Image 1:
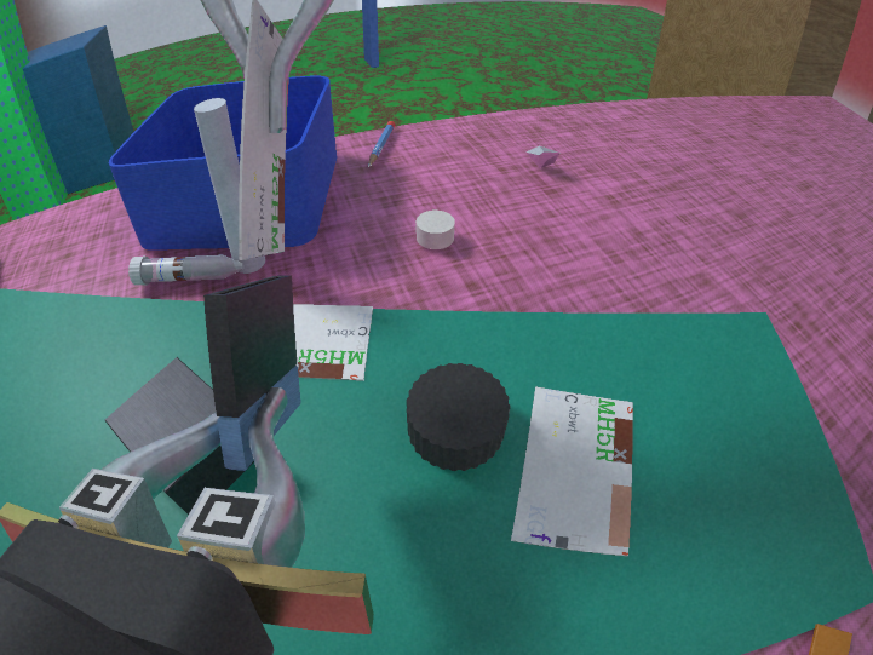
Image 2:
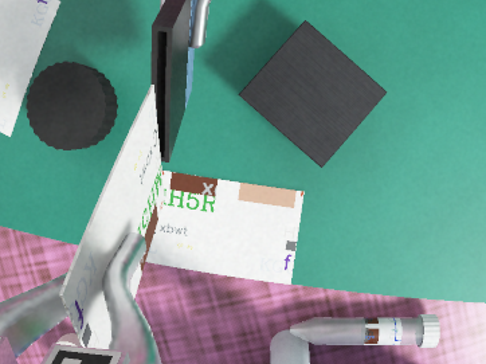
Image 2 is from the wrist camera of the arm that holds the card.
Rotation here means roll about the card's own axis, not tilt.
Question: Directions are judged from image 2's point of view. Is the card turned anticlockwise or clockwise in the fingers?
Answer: clockwise

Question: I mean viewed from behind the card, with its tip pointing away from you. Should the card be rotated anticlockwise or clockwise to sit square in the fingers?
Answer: anticlockwise

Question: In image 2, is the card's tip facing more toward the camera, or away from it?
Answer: away
